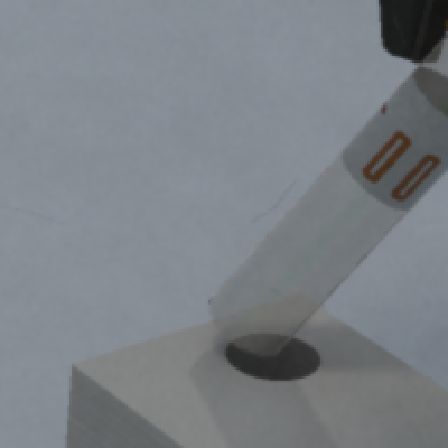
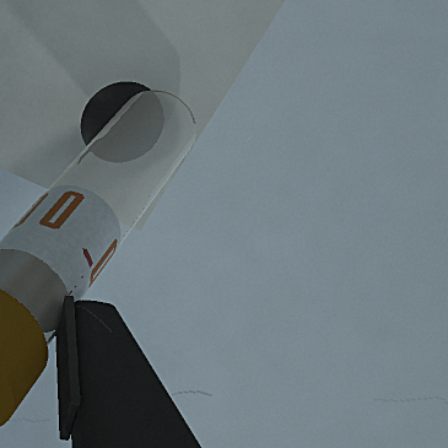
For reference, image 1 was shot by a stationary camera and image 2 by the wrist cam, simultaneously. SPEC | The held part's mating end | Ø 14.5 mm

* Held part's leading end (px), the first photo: [240, 328]
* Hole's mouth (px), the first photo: [272, 356]
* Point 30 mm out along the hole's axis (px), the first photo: [290, 199]
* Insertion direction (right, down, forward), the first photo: [0.01, 0.87, 0.49]
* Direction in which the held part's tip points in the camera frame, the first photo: [-0.50, 0.68, 0.53]
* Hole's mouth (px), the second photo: [122, 123]
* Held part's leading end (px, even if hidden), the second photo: [158, 125]
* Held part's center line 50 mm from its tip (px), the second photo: [37, 274]
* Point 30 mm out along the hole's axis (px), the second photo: [151, 173]
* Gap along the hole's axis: 3.6 mm
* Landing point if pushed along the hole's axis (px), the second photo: [154, 119]
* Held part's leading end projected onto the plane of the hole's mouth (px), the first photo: [238, 347]
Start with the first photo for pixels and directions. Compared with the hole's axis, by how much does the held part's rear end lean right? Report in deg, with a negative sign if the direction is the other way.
32.0
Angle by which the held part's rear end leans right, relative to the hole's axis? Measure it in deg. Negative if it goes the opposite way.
32.0
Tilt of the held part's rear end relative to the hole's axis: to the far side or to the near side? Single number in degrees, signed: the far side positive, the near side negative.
0.0
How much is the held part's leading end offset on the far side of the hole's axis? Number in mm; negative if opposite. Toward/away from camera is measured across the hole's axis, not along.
1.9
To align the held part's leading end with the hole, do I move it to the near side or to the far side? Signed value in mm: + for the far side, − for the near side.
-1.9
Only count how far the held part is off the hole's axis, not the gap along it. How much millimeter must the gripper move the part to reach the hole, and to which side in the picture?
5.8 mm to the right
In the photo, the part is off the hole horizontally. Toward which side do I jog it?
The right side
